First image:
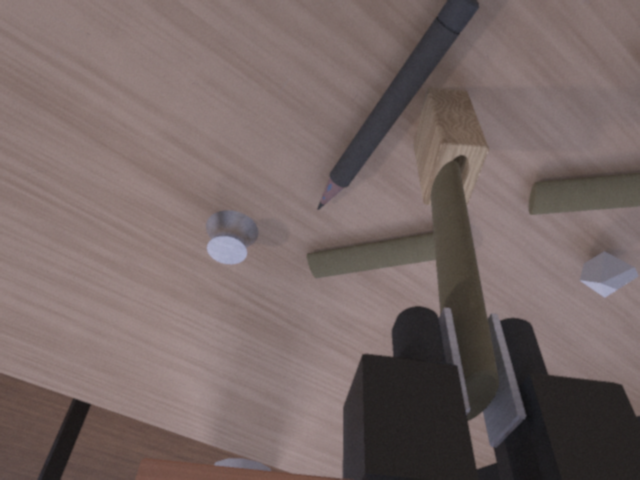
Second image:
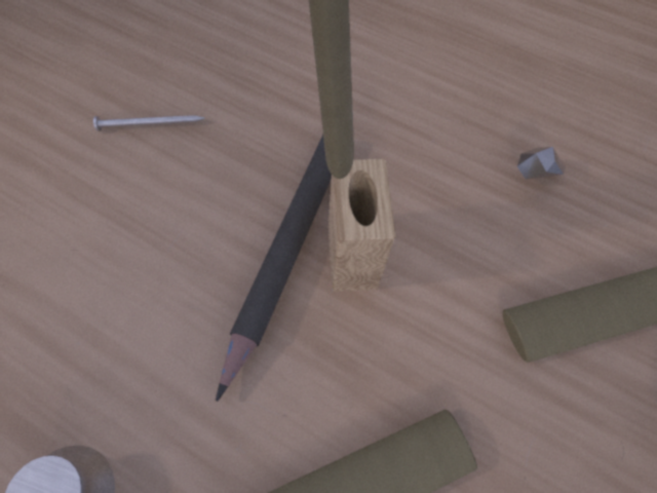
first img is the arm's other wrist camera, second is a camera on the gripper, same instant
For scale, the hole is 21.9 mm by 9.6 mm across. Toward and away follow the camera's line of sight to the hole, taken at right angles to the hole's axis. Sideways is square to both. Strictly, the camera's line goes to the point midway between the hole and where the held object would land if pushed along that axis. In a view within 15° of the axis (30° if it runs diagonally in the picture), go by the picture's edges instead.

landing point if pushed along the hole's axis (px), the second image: (337, 180)
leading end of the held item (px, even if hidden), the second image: (339, 153)
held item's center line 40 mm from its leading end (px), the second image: (331, 41)
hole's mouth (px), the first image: (454, 177)
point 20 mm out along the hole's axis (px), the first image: (463, 210)
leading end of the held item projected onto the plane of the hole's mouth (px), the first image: (439, 161)
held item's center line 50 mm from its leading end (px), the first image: (456, 277)
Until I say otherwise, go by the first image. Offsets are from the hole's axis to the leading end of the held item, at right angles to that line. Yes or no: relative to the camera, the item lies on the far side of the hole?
No
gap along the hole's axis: 1.47 cm
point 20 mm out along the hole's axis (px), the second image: (369, 161)
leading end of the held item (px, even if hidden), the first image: (444, 184)
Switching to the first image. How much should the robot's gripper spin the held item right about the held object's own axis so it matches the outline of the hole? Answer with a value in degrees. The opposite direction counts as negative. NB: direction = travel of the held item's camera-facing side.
-3
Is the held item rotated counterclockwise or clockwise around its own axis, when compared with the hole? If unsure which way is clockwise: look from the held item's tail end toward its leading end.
clockwise
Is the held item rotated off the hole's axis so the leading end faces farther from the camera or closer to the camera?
farther
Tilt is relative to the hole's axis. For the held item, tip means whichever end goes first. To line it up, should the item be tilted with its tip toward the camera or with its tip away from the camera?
Tilt it 7° with its tip toward the camera.
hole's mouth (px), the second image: (363, 197)
